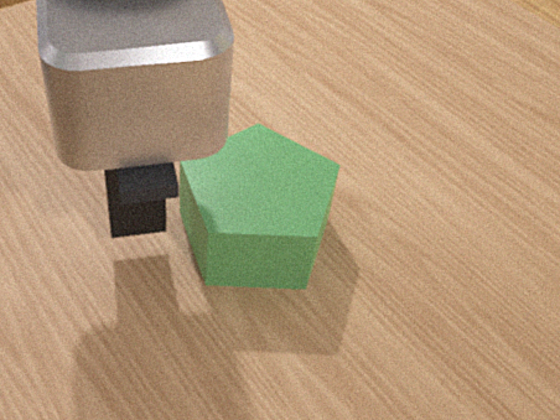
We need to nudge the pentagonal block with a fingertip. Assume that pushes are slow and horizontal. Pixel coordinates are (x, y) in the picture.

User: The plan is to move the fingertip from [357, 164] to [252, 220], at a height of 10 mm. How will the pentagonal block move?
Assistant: It slides along with almost no turn.
